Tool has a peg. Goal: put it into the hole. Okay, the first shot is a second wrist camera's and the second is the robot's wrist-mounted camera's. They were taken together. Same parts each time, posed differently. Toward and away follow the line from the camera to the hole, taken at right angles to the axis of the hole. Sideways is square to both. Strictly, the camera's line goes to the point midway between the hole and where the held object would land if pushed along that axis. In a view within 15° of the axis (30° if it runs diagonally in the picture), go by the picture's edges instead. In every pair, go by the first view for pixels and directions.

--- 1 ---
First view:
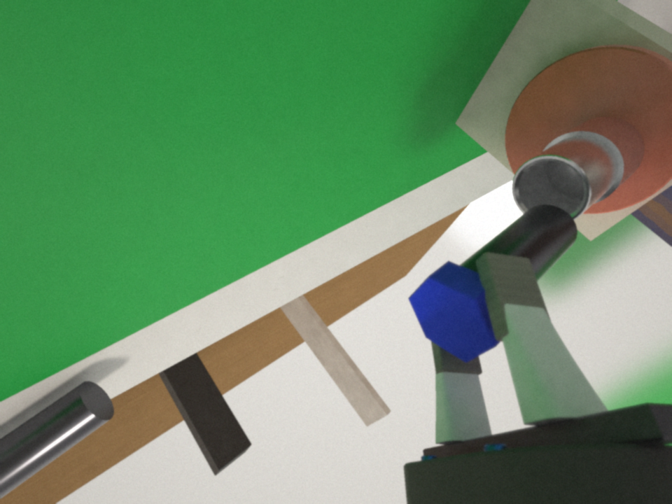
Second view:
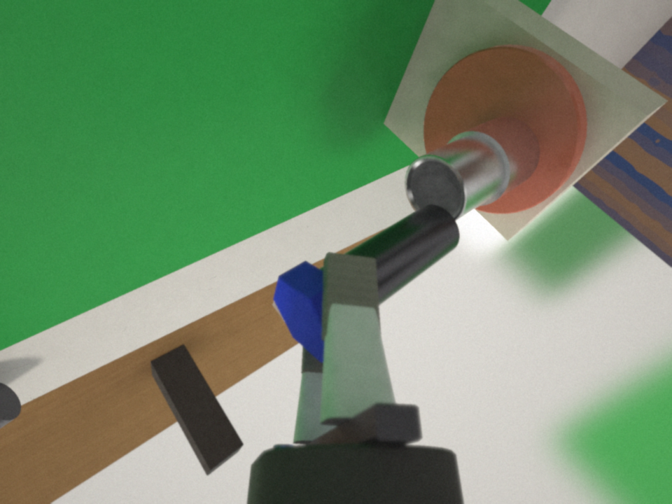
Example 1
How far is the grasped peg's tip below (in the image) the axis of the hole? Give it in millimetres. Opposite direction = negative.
12.0
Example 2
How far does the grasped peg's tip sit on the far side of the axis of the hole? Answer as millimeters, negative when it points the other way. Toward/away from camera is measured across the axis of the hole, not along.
11.3
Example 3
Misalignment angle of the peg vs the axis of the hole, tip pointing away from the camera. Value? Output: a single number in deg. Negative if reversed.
0
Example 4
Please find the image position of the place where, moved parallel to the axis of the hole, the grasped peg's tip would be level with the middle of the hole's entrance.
(549,227)
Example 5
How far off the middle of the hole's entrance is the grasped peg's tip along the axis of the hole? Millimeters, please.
1.8 mm

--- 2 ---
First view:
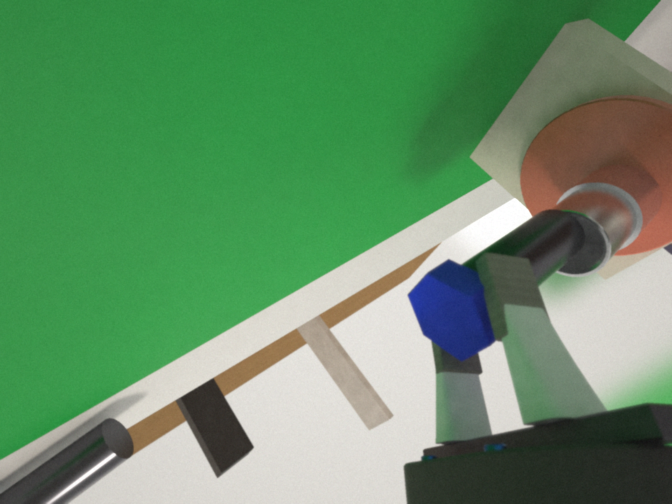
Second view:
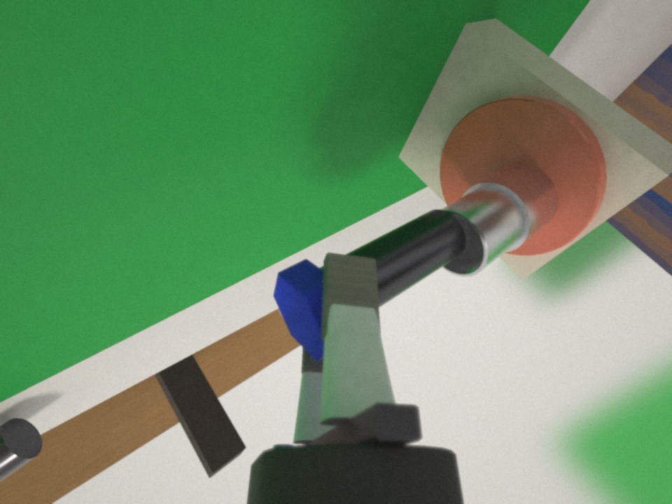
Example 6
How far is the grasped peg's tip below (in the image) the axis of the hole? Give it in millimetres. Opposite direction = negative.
-6.2
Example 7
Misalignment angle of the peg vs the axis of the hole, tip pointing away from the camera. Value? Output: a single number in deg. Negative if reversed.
0
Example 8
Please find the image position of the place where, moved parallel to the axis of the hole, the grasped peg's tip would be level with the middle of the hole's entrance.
(555,234)
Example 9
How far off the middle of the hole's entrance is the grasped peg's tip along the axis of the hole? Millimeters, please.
0.6 mm
